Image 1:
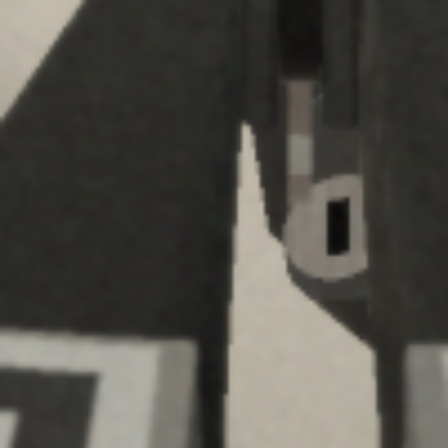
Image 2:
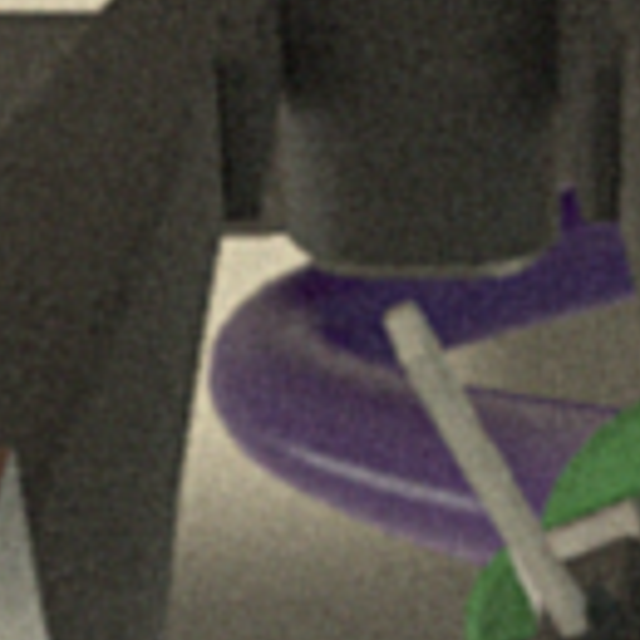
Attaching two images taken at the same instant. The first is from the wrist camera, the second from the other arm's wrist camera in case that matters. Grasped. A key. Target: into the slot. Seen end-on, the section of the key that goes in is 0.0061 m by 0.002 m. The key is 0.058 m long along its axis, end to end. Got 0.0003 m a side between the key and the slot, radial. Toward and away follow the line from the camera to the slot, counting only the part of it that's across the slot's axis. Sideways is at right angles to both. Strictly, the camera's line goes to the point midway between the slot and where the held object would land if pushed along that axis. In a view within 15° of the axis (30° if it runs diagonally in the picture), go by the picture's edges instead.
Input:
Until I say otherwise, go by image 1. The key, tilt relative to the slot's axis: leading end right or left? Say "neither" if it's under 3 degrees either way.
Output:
Left

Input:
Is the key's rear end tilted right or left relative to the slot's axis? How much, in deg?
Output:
20 degrees right

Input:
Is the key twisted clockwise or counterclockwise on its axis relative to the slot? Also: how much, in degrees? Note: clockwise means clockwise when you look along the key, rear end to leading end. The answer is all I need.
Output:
2 degrees counterclockwise

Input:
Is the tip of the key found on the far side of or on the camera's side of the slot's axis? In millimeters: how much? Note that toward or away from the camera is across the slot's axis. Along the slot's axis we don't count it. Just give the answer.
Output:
2 mm to the camera's side
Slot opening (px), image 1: (338, 226)
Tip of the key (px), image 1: (300, 196)
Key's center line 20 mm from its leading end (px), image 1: (300, 86)
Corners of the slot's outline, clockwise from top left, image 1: (328, 200), (350, 197), (350, 253), (327, 256)
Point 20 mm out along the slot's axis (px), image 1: (251, 140)
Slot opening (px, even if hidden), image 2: (384, 194)
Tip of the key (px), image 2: (398, 311)
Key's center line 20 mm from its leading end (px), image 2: (509, 508)
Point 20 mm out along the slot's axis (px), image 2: (392, 421)
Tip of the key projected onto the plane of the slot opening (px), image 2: (394, 187)
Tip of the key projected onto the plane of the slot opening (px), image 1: (345, 240)

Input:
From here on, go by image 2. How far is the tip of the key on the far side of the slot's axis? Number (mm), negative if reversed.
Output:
2

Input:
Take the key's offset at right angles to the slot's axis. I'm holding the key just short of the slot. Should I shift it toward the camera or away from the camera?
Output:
I should shift it toward the camera.
